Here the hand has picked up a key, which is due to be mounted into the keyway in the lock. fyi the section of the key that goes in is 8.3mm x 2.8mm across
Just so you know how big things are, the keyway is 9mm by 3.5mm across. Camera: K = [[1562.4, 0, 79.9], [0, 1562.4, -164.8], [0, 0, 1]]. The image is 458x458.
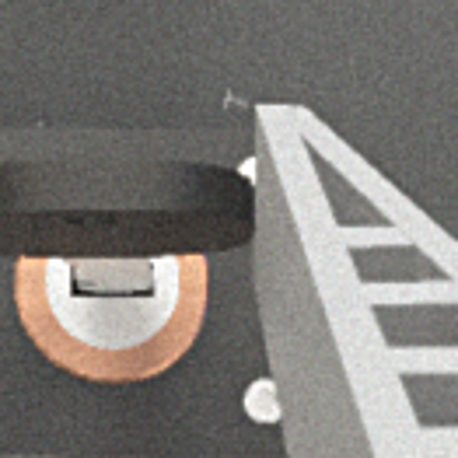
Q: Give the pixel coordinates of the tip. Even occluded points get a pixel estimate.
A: (113, 278)

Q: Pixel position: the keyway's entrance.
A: (112, 279)

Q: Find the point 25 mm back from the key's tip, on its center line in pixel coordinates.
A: (103, 243)

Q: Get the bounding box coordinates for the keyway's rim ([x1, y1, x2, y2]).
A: [70, 262, 154, 296]

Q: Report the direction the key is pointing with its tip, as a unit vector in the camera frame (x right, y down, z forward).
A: [0.05, 0.39, 0.92]

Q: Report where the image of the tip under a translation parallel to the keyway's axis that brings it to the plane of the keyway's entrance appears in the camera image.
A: (113, 278)

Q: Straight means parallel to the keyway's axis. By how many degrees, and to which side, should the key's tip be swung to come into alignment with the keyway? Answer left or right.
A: 3 degrees, left

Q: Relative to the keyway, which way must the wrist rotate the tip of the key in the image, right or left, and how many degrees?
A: Left, 3 degrees
